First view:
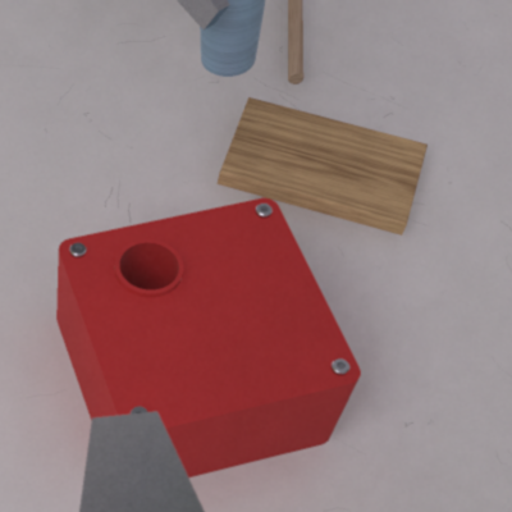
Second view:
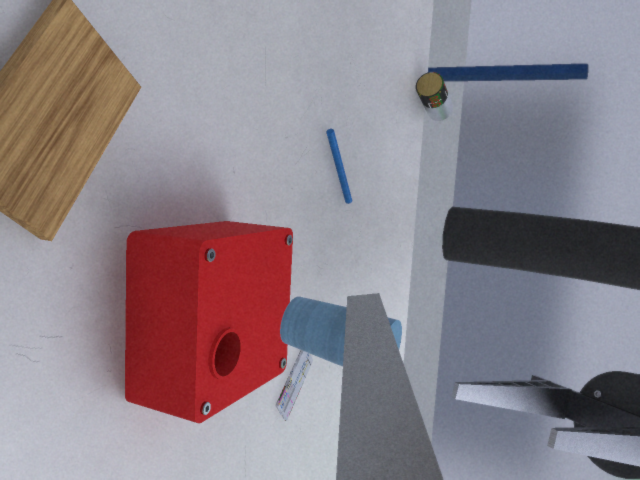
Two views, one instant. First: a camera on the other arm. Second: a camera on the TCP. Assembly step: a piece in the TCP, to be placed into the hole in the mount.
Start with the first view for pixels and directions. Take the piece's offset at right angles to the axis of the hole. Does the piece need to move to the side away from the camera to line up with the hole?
No
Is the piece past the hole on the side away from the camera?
Yes
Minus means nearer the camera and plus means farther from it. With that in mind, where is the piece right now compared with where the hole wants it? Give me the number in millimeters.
+39.6 mm
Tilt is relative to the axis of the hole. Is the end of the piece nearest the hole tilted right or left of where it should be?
right
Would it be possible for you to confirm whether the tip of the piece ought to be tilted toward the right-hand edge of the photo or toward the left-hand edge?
It ought to be tilted toward the left-hand edge.
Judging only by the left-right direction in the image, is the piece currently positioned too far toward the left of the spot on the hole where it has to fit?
No
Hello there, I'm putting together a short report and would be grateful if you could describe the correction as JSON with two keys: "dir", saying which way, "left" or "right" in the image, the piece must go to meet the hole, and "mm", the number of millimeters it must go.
{"dir": "left", "mm": 11.8}
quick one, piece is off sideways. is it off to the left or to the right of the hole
to the right
